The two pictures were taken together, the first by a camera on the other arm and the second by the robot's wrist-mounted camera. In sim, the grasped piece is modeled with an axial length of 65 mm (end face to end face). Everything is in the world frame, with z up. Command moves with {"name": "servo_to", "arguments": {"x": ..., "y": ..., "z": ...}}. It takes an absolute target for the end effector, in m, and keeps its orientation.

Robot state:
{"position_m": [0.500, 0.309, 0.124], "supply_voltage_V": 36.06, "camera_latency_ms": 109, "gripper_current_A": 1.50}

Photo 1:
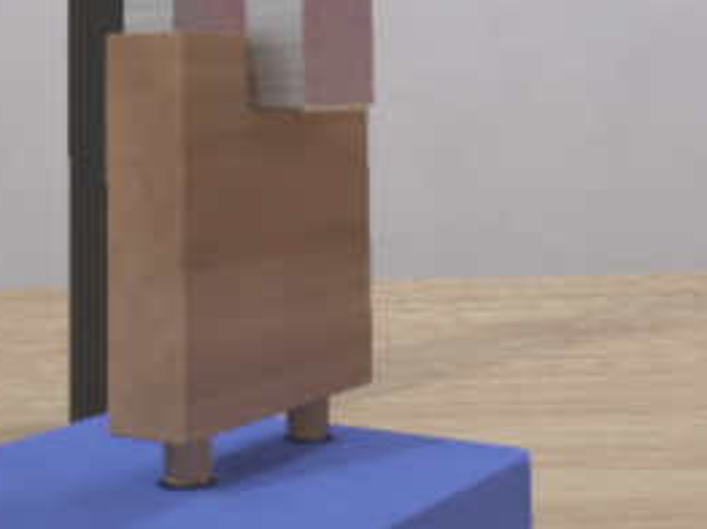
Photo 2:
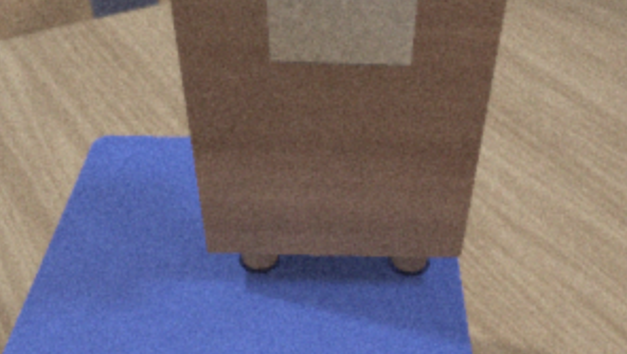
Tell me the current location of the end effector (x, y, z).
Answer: [0.500, 0.309, 0.124]
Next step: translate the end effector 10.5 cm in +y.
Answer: {"name": "servo_to", "arguments": {"x": 0.500, "y": 0.414, "z": 0.124}}
